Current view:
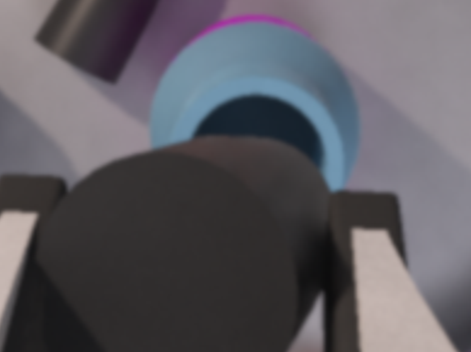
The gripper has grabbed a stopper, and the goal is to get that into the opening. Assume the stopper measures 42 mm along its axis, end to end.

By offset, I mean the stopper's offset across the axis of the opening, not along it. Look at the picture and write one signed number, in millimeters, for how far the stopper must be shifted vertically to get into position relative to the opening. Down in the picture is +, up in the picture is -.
+2.8 mm

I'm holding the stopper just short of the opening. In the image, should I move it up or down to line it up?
down

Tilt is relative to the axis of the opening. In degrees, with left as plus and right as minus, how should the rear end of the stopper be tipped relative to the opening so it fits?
-12.2°

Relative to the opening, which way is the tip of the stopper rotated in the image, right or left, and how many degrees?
Right, 12.2 degrees

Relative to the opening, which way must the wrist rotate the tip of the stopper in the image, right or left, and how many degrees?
Left, 12.2 degrees
